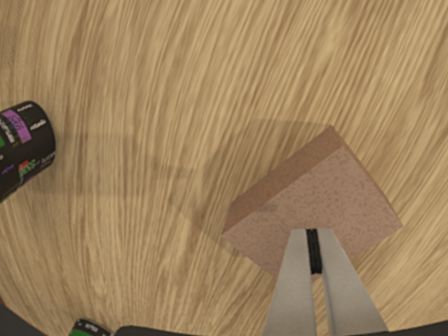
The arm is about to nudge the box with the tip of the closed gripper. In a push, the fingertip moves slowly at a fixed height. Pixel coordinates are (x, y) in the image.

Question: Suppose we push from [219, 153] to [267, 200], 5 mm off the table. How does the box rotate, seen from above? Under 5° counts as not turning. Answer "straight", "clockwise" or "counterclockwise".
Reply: counterclockwise
